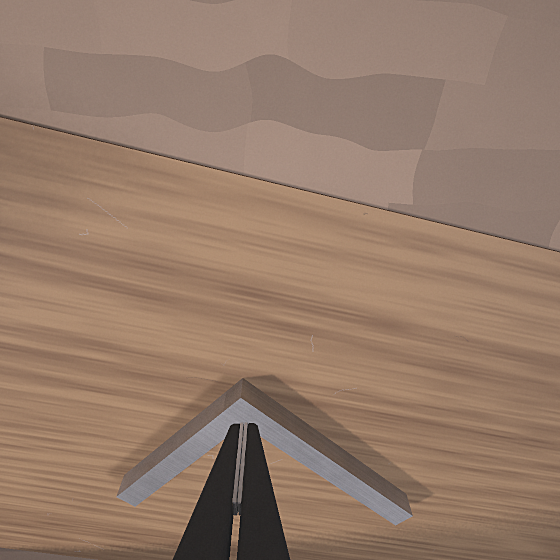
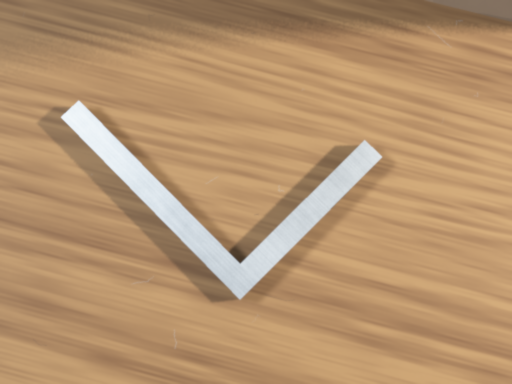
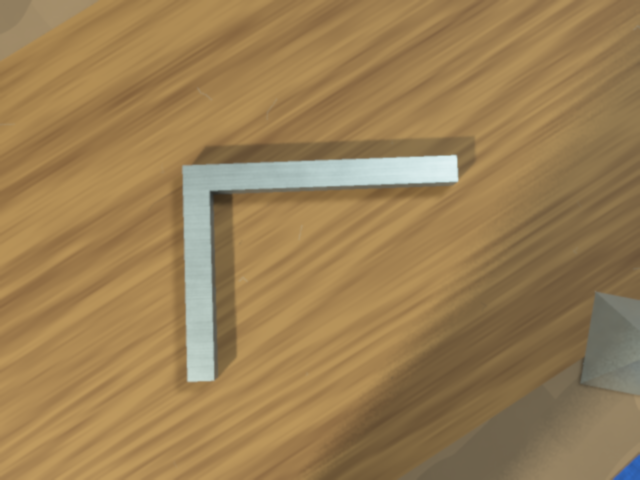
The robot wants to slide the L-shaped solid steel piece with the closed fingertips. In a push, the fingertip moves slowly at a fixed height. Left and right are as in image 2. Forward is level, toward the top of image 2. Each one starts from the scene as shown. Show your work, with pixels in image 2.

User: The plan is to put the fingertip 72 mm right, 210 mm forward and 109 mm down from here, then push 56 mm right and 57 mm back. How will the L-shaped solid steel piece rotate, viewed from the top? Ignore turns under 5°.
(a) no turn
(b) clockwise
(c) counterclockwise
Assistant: Center of mass: (221, 204)
Path: (328, 115) to (416, 200)
Looking along the push, its line passes 92 mm left of the center of mass.
Pushing on the left turns it clockwise.
Answer: b

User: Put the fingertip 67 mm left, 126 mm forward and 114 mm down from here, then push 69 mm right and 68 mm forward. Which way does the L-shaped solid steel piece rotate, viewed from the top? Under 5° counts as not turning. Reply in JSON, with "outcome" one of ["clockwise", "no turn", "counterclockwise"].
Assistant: Center of mass: (221, 204)
Path: (116, 243) to (222, 140)
Looking along the push, its line passes 30 mm left of the center of mass.
Pushing on the left turns it clockwise.
Answer: {"outcome": "clockwise"}
